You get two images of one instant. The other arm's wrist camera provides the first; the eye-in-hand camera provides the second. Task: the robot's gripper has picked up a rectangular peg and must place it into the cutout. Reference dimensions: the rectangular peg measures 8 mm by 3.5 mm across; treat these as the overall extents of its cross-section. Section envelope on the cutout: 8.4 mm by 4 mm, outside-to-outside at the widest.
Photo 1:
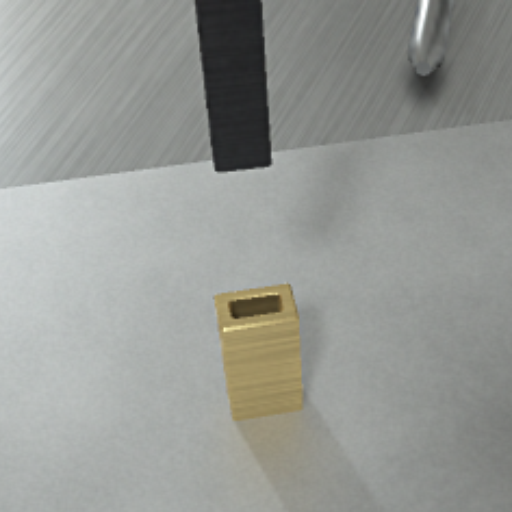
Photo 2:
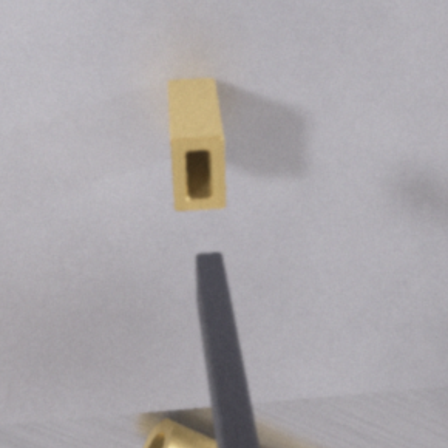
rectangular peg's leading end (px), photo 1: (242, 163)
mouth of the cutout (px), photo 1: (256, 305)
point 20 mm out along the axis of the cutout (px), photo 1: (247, 210)
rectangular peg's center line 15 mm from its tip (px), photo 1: (233, 67)
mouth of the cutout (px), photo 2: (199, 175)
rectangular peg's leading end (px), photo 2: (209, 277)
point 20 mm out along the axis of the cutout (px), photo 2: (205, 243)
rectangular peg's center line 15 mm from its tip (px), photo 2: (221, 349)
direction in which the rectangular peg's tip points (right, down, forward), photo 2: [-0.17, -0.46, 0.87]
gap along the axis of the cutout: 29 mm
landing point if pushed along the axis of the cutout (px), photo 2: (199, 174)
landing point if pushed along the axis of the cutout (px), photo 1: (255, 305)
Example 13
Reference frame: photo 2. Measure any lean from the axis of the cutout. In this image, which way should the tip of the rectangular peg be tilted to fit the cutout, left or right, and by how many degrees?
Right, 2 degrees
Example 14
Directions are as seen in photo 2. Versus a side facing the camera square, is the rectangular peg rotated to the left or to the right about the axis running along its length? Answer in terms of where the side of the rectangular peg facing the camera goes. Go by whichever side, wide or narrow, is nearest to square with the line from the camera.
right
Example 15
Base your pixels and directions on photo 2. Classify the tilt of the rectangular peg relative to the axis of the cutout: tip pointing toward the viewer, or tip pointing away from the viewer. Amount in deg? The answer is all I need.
0°
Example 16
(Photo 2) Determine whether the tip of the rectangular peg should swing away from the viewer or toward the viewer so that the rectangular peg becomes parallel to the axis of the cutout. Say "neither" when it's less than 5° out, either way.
neither
